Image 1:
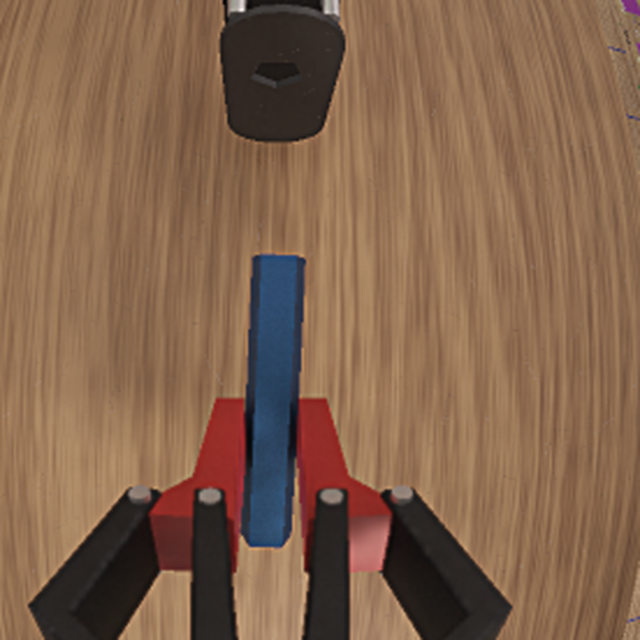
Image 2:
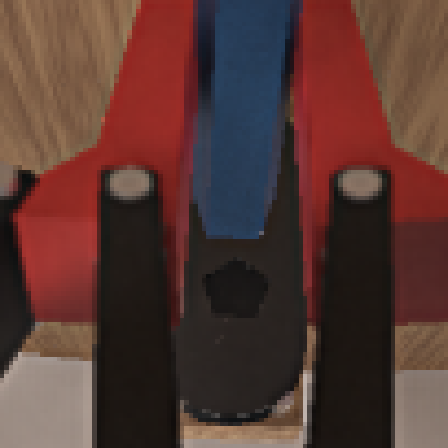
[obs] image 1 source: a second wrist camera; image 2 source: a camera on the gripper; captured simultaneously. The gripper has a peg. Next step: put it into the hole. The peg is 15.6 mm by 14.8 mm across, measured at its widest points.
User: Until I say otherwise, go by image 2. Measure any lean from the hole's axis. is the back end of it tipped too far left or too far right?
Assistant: right
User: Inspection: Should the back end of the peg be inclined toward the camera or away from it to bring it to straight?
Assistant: The back end should be inclined 6° toward the camera.
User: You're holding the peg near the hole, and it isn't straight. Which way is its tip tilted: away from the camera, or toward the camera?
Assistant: toward
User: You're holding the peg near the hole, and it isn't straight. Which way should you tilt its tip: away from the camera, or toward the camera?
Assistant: away
